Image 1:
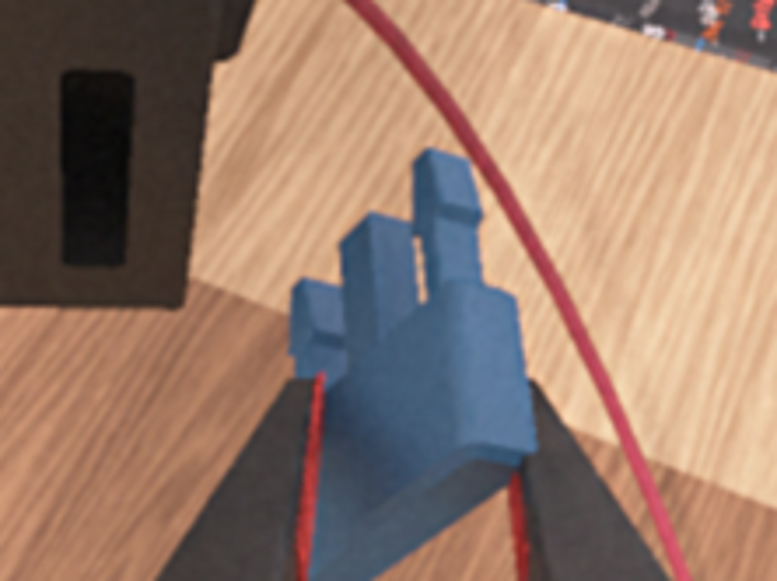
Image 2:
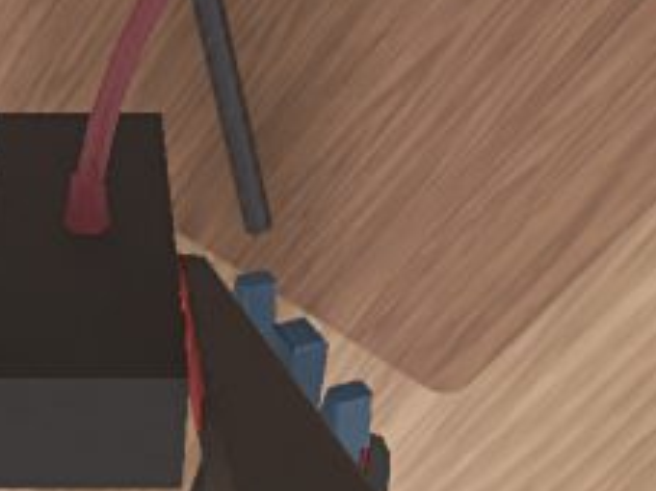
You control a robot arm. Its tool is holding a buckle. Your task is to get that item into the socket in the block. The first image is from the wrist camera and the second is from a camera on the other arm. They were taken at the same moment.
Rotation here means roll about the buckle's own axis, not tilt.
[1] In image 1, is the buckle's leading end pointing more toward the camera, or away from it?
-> Away
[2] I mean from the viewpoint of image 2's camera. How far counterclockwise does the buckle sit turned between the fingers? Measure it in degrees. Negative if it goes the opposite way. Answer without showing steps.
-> 31
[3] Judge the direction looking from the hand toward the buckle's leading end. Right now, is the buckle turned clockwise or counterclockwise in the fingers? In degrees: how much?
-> Clockwise, 31 deg
